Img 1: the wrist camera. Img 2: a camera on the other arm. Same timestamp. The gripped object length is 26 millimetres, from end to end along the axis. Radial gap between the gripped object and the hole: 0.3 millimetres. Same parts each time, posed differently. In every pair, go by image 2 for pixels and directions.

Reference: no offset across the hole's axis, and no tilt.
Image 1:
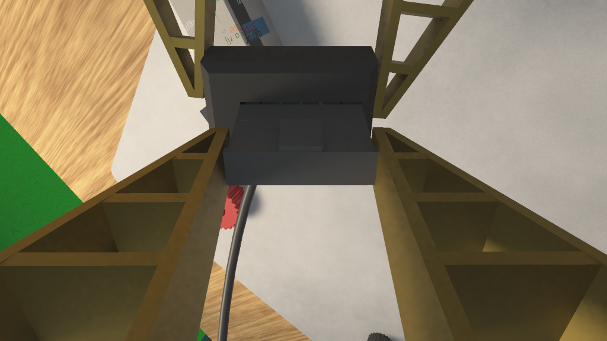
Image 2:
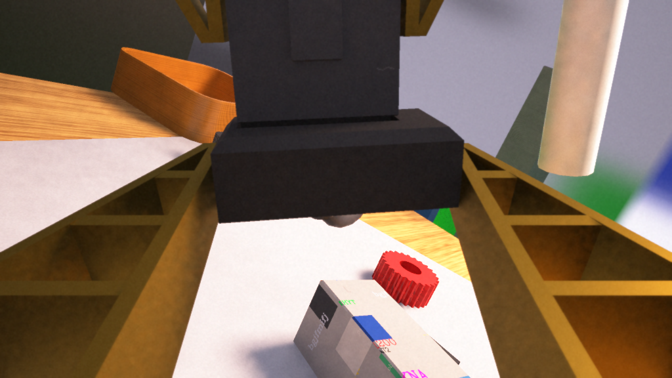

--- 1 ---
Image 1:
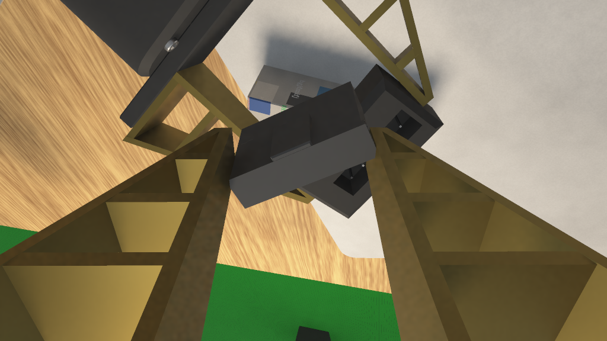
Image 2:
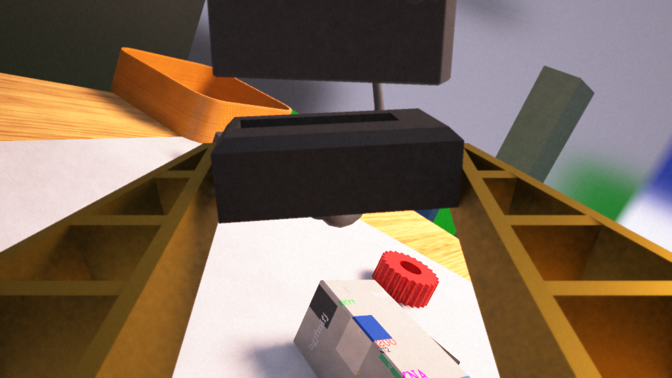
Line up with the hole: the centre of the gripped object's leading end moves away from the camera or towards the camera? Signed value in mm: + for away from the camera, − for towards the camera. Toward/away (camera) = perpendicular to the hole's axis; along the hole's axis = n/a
30.7
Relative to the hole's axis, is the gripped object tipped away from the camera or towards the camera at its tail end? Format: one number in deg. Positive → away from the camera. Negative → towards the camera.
1.3
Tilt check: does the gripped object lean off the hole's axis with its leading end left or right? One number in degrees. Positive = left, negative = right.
1.8

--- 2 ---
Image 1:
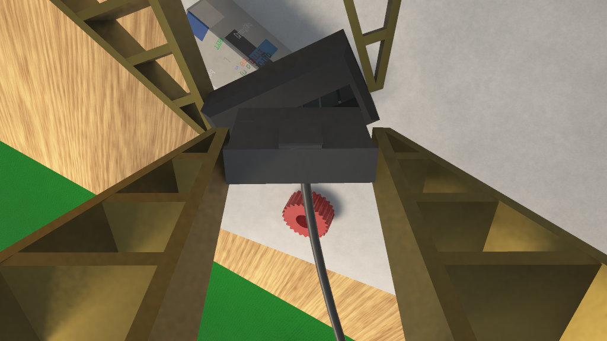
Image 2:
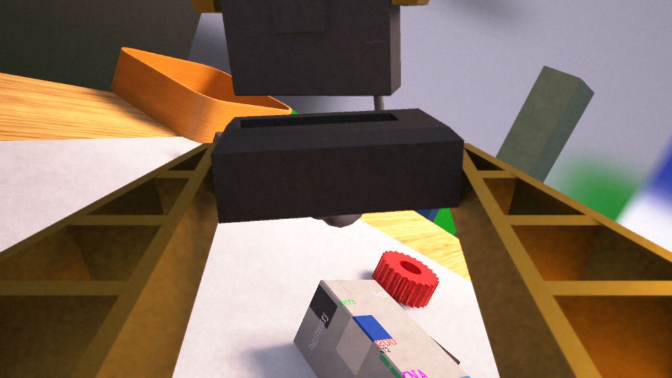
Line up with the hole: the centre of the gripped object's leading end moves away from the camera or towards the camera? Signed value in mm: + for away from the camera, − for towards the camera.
3.1
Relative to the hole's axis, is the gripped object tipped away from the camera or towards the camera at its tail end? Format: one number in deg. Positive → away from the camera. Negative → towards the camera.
-3.0
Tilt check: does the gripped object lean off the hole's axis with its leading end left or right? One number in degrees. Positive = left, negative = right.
-2.3

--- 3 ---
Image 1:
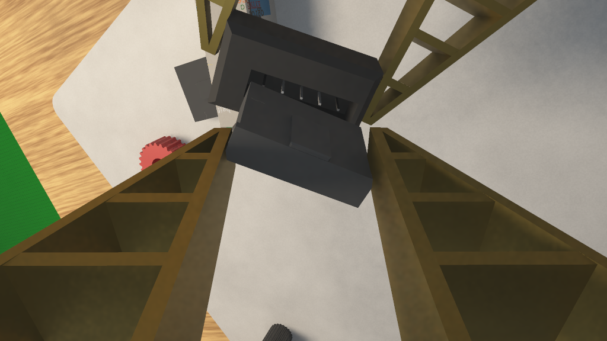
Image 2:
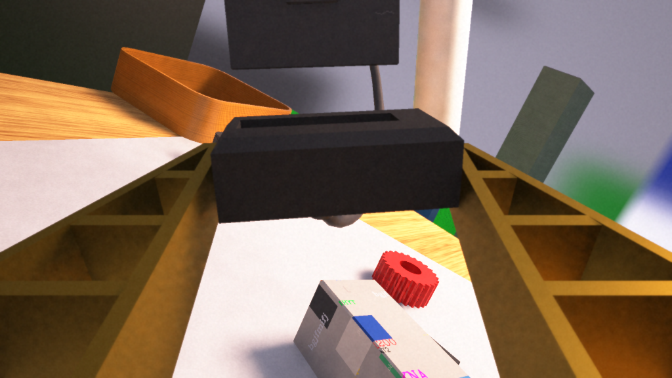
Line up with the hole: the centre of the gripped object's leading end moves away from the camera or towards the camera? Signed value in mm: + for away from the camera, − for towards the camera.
0.0
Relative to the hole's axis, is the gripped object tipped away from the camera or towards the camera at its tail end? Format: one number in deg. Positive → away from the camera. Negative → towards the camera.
0.9
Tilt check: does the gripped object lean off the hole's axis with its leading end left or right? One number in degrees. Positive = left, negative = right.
-0.1

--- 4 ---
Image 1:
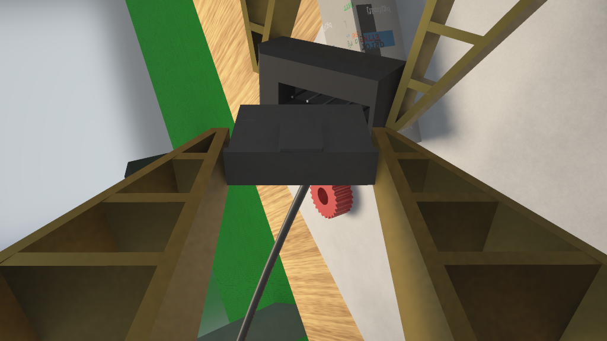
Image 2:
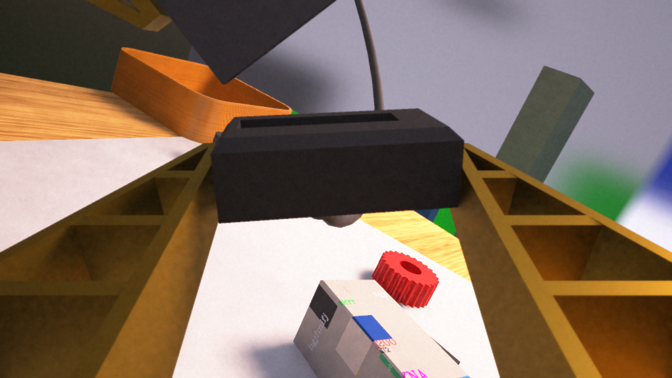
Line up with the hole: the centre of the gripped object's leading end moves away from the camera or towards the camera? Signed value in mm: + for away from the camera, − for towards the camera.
4.0
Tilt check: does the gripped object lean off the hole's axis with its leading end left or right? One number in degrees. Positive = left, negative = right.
-33.7

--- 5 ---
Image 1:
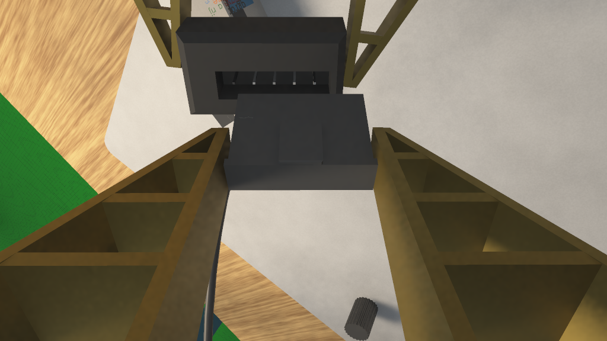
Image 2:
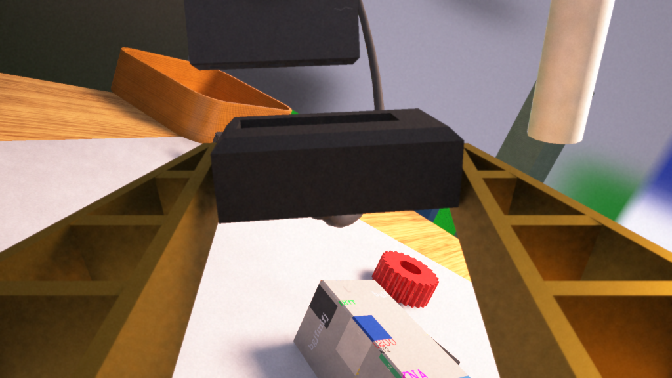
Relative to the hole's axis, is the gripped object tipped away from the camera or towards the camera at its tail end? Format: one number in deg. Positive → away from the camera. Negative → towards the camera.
11.6
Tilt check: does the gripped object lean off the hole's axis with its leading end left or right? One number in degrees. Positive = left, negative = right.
-0.3
